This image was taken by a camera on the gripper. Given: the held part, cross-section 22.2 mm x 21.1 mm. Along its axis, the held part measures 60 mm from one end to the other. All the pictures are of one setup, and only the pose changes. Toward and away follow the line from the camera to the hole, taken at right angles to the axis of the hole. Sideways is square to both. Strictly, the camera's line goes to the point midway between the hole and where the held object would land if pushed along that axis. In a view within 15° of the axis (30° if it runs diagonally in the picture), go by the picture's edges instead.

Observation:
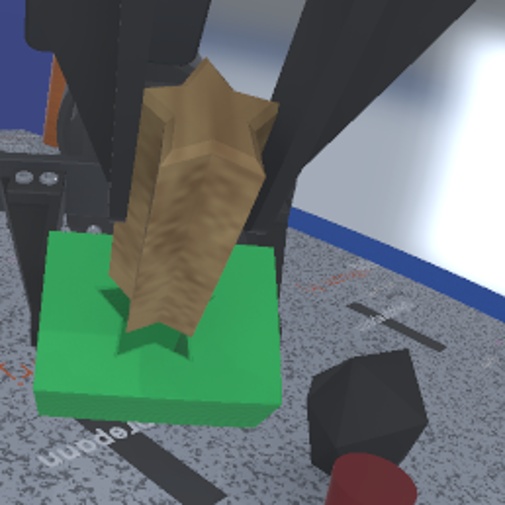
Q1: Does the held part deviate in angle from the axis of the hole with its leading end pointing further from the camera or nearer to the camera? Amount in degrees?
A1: 0°
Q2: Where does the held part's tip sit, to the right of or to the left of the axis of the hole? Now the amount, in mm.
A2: 0 mm

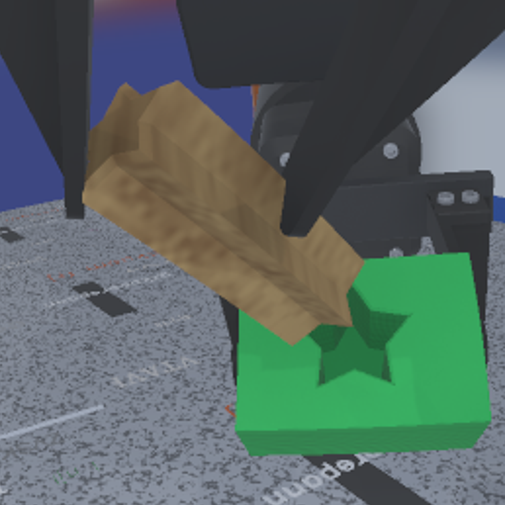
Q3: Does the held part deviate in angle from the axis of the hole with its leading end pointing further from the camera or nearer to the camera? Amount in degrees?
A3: Nearer, 2°
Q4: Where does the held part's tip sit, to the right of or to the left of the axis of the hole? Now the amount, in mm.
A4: Left, 6 mm

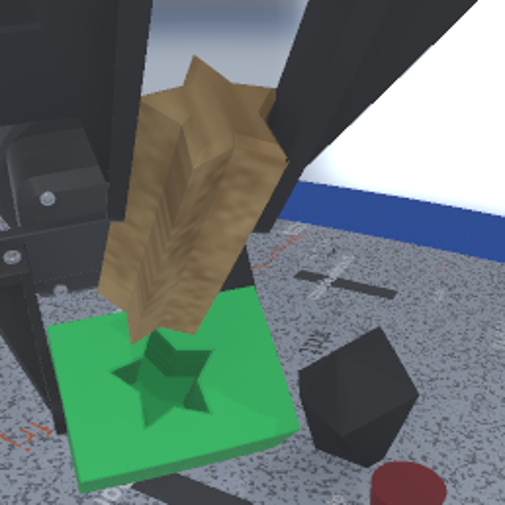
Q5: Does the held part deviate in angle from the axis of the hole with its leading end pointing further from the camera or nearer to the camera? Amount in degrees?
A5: Nearer, 3°
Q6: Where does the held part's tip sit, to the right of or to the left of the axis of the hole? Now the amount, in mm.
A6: Left, 9 mm

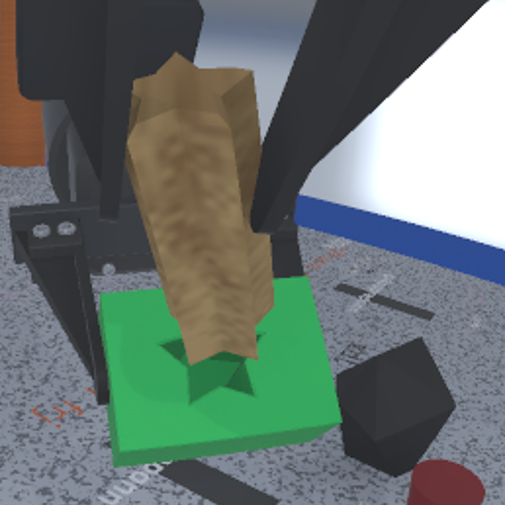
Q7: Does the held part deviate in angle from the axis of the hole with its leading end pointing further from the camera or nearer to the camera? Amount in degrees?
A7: Nearer, 2°
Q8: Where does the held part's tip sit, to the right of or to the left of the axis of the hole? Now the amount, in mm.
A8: Left, 2 mm

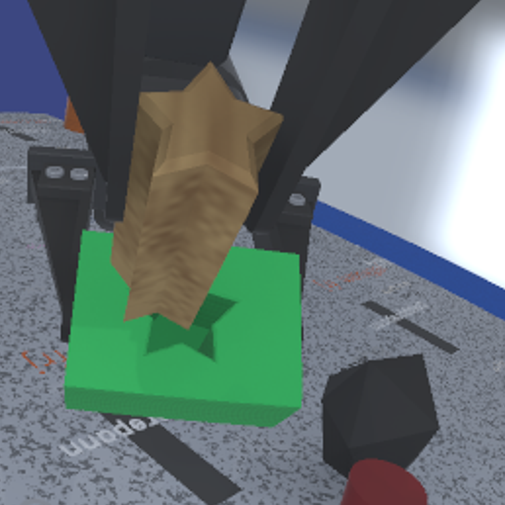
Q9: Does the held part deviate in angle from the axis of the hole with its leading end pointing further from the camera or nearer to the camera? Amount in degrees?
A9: Further, 2°
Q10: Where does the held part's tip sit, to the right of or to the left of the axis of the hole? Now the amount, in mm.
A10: Left, 7 mm
